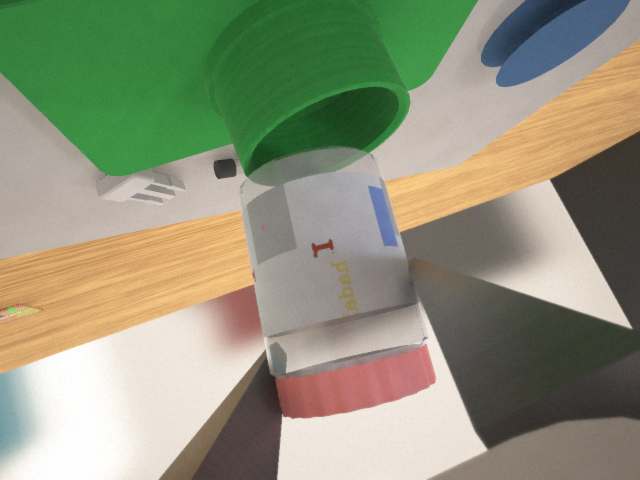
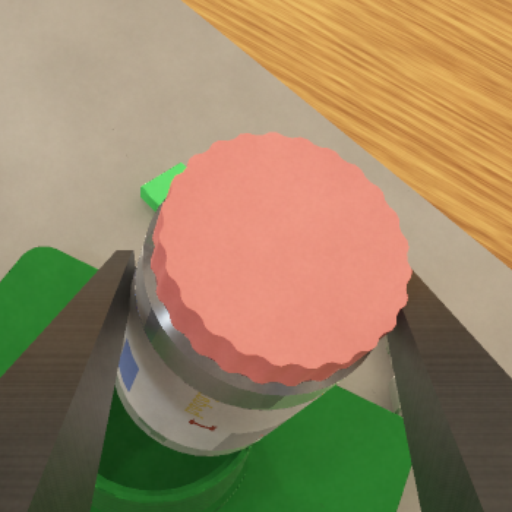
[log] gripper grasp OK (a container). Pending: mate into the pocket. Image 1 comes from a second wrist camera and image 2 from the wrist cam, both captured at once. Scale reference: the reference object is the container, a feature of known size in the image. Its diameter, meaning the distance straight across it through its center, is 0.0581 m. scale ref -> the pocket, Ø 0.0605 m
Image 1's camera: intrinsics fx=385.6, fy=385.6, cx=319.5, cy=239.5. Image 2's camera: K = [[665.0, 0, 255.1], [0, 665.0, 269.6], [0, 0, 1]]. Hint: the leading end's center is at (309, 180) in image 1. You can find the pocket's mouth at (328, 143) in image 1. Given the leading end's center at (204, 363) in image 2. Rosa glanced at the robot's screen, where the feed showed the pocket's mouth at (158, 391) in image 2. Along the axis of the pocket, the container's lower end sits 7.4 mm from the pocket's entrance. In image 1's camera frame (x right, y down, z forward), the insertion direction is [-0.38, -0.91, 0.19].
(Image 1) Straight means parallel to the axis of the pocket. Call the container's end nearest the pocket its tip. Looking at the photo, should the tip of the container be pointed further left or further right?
It should be pointed further left.
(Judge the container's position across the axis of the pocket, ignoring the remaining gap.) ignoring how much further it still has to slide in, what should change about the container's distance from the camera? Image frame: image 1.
make it closer
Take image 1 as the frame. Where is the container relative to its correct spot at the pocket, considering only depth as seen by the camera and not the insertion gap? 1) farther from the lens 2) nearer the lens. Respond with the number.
1
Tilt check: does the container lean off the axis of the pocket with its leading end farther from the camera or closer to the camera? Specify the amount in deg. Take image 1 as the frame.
Farther, 4 degrees
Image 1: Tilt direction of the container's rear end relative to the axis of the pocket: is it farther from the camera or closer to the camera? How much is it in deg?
Closer, 4 degrees
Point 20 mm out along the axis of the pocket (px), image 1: (348, 189)
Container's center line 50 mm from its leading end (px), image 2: (247, 303)
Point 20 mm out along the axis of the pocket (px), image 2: (159, 365)
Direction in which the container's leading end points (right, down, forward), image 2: [-0.28, 0.43, 0.86]
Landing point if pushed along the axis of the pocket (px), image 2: (202, 373)
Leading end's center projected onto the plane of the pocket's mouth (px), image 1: (302, 165)
